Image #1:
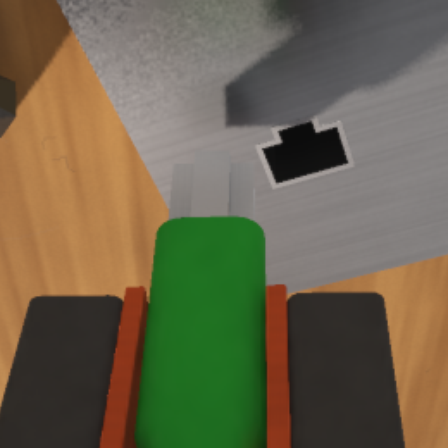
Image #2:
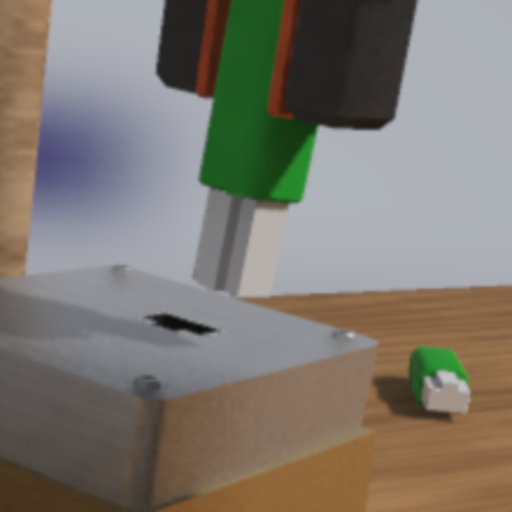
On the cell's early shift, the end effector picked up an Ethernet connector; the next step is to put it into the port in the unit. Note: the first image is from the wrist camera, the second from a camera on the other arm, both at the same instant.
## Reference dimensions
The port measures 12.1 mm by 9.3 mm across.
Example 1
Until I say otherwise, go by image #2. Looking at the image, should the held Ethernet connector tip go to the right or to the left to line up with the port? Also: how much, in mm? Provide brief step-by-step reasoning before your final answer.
Leading end at [230, 288], port at [181, 324]
Gap along the axis ≈ 9.7 mm
Pushed straight in, it lands at [220, 347]
Its miss has a component of 41.5 px to the right
Scale that way ≈ 6.09 px/mm
Offset = 41.5 / 6.09 = 6.8 mm
So: Left, 6.8 mm

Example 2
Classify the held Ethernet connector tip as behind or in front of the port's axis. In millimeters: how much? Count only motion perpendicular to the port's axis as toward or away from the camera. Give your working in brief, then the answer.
Image #2: leading end at [230, 288], port at [181, 324]
Image #1: leading end at [215, 180], port at [305, 155]
Let g be the gap along the axis, d the offset away from image #2's camera, and s the offset to the right in image #2
s ≈ 6.8 mm
In image #2 it looks 6.6 mm out along the axis: 0.97 g + 0.23 d = 6.6
In image #1 it looks -13.5 mm across the axis (right is positive): 0.72 d - 0.7 s = -13.5
Solving: g = 9.7 mm, d = -12.1 mm
So: In front, 12.1 mm

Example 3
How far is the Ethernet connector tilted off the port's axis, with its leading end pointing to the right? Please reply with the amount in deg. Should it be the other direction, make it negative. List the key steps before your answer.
Leading end at [230, 288]
30 mm back along its center line: [269, 92]
If it were straight, that would be at [264, 92]
The difference has a component of 5.2 px to the right
At about 6.69 px/mm, that's 5.2 / 6.69 = 0.8 mm
Its rear end leans asin(0.8 / 30) = 2° that way, so its leading end points to the left
So: -2

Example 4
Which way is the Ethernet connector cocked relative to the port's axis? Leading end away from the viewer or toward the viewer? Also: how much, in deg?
Toward, 2 deg

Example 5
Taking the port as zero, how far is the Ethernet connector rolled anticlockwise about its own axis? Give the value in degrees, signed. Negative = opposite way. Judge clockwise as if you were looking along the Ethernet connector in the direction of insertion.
-18
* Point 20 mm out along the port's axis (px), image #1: [310, 239]
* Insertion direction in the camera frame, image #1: [0.00, -0.76, 0.65]
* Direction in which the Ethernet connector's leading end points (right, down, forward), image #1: [0.00, -0.78, 0.63]
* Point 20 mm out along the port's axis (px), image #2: [201, 205]
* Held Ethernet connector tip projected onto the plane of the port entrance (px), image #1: [217, 142]

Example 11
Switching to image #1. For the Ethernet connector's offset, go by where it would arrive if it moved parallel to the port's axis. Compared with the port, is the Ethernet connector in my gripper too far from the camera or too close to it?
It's too close to the camera.
